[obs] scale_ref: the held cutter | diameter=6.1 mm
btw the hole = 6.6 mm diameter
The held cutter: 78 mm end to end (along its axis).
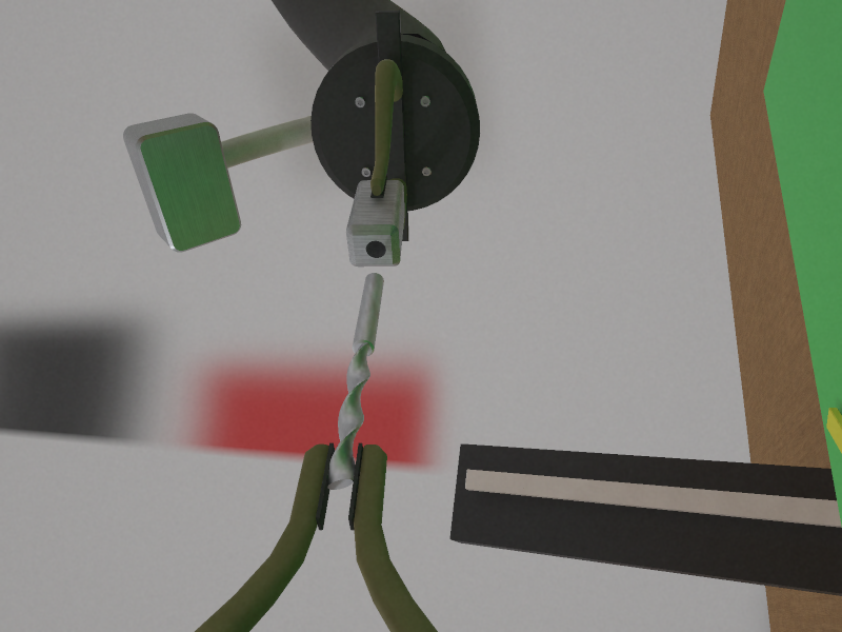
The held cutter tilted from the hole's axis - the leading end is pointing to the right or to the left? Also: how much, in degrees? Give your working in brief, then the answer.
Leading end at [374, 279]
50 mm back along its center line: [356, 388]
If it were straight, that would be at [356, 395]
The difference has a component of 1.5 px to the left
At about 4.0 px/mm, that's 1.5 / 4.0 = 0.4 mm
Its rear end leans asin(0.4 / 50) = 0° that way
=> 0 deg
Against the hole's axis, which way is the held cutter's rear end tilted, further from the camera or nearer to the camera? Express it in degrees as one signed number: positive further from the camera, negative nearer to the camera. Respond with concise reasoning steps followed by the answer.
If it were straight, the held cutter would be seen about 36° from end-on
It's seen about 33° from end-on
Its rear end leans 36 - 33 = 3° nearer to the camera, so its leading end points further from the camera
=> -3
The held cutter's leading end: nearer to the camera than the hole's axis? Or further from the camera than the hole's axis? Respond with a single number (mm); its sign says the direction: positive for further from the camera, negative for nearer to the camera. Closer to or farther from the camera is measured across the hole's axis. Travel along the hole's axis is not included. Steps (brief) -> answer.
Leading end at [374, 279], hole at [375, 249]
Gap along the axis ≈ 7.2 mm
Pushed straight in, it lands at [376, 267]
Its miss has a component of 17.2 px further from the camera
Scale that way ≈ 2.52 px/mm
Offset = 17.2 / 2.52 = 6.8 mm
=> 6.8
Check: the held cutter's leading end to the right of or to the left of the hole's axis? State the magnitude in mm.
1.2 mm right
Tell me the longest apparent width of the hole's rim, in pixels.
20
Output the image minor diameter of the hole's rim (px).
17
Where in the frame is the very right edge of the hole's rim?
[385, 251]
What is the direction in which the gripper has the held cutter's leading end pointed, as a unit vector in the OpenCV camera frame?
[0.02, -0.60, 0.80]
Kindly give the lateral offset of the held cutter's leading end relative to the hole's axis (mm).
6.9
